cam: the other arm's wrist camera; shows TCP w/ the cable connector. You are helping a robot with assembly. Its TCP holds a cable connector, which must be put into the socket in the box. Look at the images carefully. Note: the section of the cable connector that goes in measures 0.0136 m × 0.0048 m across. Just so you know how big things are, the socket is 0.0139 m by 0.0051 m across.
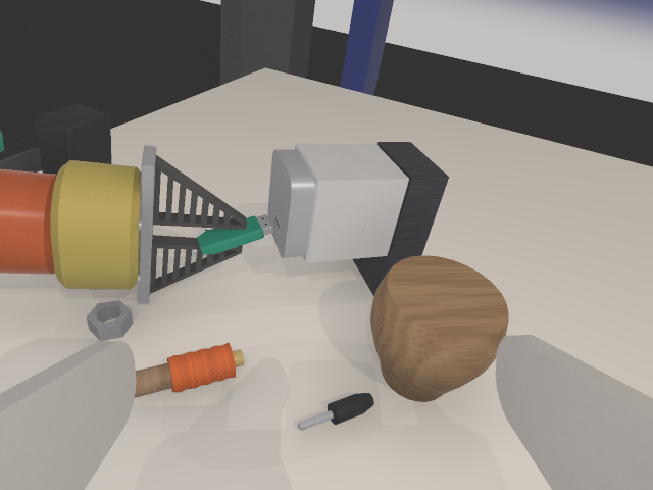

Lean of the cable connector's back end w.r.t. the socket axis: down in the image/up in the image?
down

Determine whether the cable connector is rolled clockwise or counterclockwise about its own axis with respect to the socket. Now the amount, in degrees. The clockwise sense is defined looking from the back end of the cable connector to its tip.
0 degrees

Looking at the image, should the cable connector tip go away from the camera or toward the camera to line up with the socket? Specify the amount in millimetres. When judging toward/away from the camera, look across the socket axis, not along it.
Can't tell exactly from this view: somewhere between 7 mm toward and 4 mm away. A closer look or another angle would help.
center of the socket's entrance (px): x=276, y=223
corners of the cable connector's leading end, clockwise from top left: x=266, y=213, x=273, y=226, x=274, y=232, x=267, y=220
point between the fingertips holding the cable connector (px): x=243, y=235
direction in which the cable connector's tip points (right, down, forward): [0.91, -0.32, 0.26]
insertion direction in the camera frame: [0.94, -0.07, 0.33]
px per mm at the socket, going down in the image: 1.7
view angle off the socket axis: 77 degrees
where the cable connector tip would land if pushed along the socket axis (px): x=275, y=222
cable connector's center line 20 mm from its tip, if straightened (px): x=236, y=224
